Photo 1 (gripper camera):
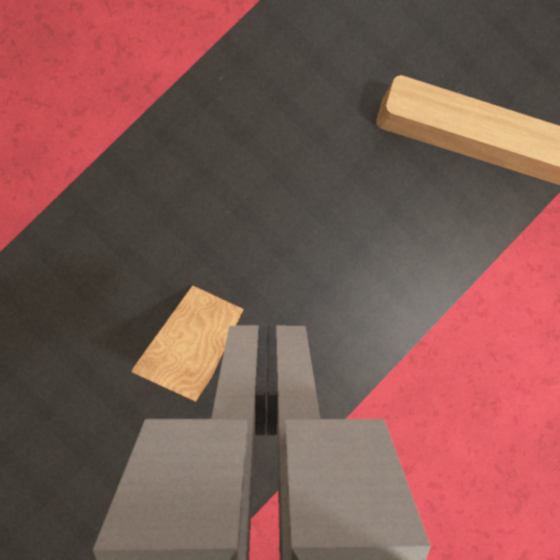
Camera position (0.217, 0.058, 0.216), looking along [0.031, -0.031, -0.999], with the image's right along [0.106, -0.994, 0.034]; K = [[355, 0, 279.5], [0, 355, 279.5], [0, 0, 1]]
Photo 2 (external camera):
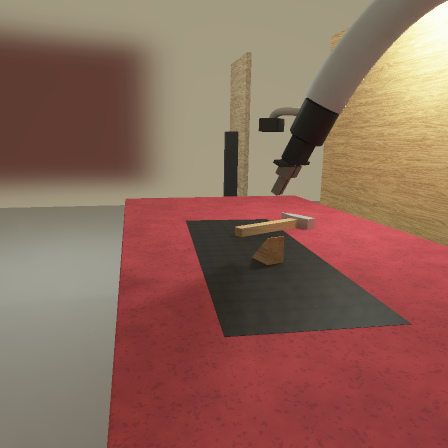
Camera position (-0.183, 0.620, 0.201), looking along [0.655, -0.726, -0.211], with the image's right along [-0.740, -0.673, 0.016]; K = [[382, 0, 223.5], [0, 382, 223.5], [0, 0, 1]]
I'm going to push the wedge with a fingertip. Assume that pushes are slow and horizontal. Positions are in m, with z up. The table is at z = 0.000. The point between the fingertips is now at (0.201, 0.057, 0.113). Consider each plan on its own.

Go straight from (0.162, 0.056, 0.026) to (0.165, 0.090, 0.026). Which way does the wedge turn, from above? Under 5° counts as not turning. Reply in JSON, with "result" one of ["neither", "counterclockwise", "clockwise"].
{"result": "clockwise"}

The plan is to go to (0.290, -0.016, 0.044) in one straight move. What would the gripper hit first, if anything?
Nothing

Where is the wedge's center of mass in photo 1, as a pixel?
(192, 345)

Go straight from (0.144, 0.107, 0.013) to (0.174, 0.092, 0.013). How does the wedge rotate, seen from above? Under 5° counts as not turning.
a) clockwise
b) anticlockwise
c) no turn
b

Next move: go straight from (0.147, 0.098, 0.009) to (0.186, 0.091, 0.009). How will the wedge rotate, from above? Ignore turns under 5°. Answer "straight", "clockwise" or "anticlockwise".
anticlockwise
